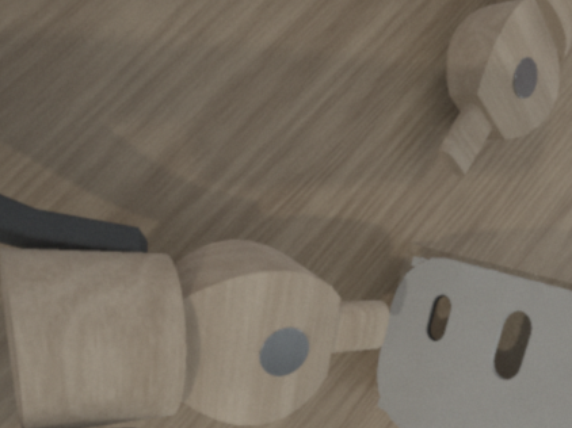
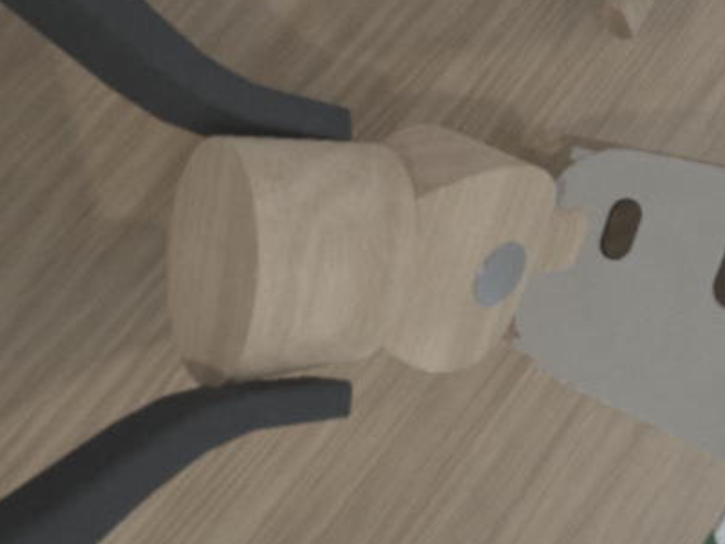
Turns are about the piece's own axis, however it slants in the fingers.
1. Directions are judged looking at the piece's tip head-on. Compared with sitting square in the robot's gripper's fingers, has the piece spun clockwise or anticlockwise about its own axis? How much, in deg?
28° anticlockwise
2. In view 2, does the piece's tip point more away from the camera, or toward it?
away
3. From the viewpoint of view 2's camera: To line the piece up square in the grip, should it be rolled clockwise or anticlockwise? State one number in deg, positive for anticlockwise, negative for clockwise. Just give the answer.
28
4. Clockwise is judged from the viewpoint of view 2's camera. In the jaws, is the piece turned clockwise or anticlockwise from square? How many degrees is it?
28° clockwise
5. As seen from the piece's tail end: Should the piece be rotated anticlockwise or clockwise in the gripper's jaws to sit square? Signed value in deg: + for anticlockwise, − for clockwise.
28
